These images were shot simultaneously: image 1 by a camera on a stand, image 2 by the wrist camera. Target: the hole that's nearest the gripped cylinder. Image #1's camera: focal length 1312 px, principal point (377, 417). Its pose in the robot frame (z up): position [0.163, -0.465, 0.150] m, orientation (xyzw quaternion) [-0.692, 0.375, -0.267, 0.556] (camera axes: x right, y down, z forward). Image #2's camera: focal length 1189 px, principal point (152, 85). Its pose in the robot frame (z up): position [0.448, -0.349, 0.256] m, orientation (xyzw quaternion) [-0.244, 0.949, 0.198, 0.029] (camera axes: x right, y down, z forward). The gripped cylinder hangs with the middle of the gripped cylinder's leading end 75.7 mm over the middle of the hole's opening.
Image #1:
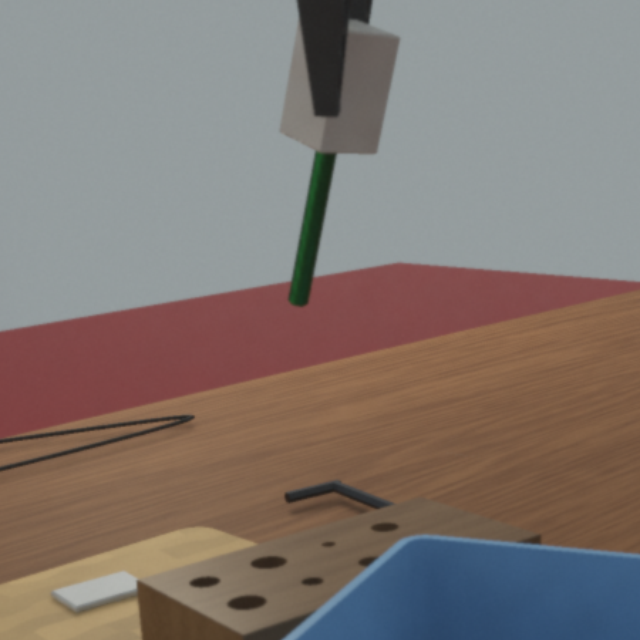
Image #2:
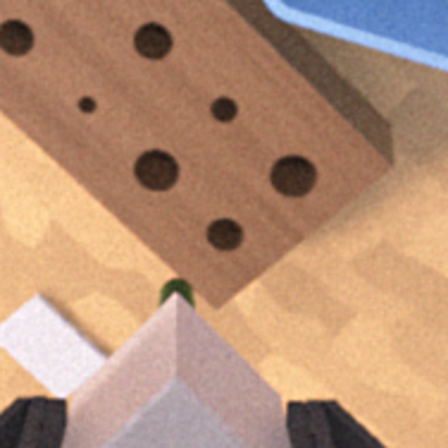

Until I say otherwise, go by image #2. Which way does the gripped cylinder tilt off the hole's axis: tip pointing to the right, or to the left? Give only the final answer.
left
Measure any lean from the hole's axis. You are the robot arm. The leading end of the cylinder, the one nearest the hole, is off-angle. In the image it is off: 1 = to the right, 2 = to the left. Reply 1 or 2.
2
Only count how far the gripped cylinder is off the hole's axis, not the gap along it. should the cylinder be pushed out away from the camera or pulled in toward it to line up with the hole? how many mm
pushed out away from the camera, 1 mm
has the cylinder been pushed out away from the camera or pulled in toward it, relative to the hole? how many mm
pulled in toward the camera, 1 mm
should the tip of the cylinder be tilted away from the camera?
no
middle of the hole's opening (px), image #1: (312, 581)
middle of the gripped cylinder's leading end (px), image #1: (297, 304)
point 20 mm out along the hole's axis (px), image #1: (308, 511)
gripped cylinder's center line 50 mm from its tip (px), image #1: (333, 111)
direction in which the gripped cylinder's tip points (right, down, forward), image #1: [-0.20, 0.90, 0.39]
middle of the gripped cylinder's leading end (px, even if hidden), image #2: (177, 293)
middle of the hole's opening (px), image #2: (224, 109)
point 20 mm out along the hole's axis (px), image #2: (214, 148)
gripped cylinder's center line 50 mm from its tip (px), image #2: (176, 418)
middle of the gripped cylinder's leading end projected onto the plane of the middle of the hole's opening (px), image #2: (224, 106)
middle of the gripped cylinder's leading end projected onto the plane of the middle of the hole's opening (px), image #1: (315, 581)
